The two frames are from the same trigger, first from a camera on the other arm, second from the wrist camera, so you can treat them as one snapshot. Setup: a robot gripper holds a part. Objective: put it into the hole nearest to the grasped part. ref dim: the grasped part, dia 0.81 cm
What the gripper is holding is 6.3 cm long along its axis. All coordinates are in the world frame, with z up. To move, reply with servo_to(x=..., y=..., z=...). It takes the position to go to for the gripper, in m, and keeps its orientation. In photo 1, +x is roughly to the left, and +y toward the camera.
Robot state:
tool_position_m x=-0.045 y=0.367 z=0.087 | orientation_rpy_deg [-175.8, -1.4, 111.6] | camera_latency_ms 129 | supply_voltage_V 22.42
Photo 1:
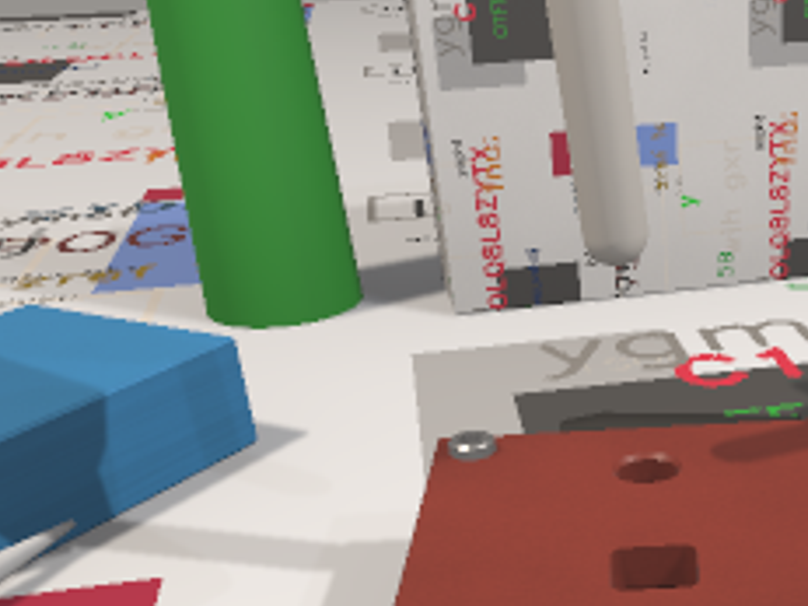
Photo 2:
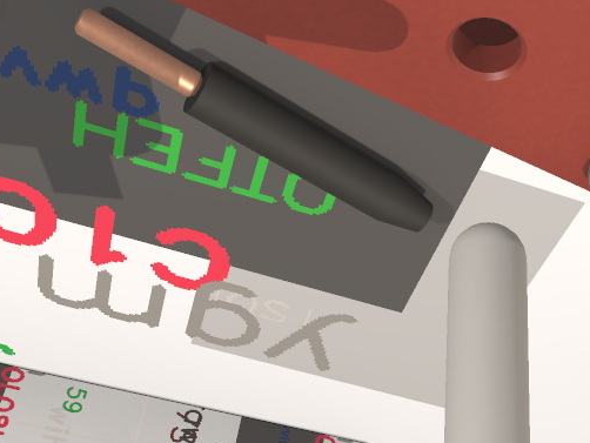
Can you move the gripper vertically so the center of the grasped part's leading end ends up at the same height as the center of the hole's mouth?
servo_to(x=-0.045, y=0.367, z=0.059)
